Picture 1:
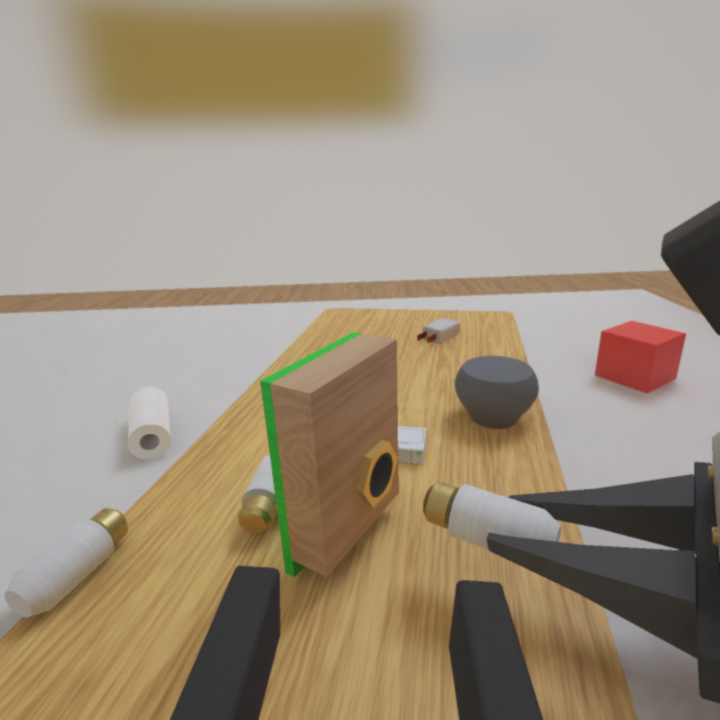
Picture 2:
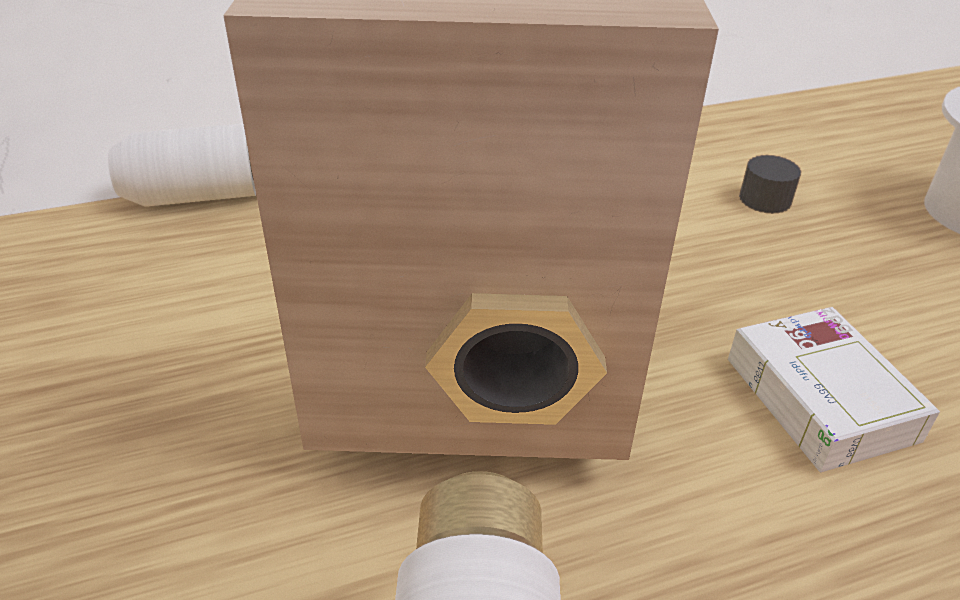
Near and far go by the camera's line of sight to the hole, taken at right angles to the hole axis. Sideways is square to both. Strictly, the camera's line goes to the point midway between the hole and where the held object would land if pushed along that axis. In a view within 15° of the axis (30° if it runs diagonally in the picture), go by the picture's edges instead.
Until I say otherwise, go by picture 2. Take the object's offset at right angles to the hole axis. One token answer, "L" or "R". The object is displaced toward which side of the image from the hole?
L
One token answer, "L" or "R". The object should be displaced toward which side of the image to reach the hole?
R
